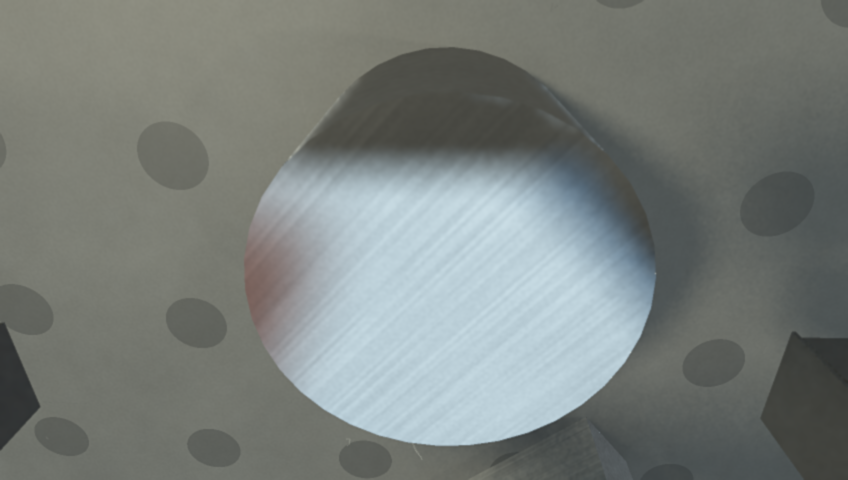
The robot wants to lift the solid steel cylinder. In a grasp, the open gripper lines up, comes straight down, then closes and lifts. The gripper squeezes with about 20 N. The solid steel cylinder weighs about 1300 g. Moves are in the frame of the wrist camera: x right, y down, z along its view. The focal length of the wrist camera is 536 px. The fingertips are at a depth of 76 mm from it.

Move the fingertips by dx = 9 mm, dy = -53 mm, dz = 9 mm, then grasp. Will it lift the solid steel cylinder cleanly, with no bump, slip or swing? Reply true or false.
false
